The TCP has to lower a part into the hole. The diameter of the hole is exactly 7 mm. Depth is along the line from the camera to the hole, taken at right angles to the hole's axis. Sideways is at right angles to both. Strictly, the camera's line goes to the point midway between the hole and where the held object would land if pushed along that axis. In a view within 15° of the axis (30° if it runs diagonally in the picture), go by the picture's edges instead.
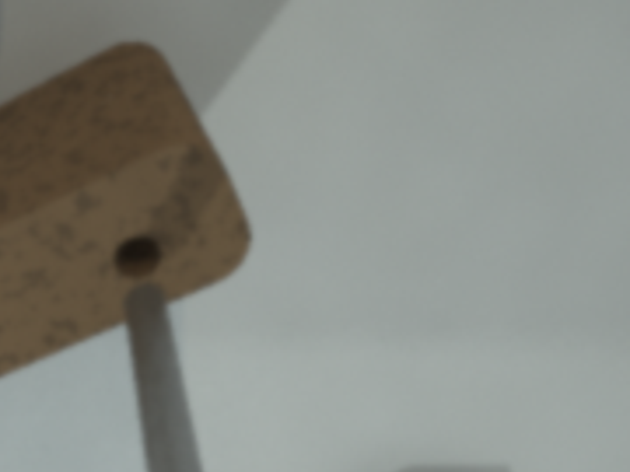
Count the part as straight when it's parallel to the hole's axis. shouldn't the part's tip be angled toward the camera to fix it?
yes

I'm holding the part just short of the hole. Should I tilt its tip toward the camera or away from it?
Toward the camera.

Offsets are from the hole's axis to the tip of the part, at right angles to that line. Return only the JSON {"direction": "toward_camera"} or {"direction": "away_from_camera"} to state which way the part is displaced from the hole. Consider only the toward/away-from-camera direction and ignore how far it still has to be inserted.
{"direction": "away_from_camera"}

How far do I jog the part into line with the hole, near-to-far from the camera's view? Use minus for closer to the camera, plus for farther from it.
-3 mm

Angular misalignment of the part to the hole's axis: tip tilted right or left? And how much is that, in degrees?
4 deg right

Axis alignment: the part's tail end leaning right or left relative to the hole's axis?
Left
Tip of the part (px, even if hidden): (144, 300)
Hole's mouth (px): (137, 257)
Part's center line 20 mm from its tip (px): (158, 378)
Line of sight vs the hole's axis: 32 deg
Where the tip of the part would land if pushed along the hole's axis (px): (137, 276)
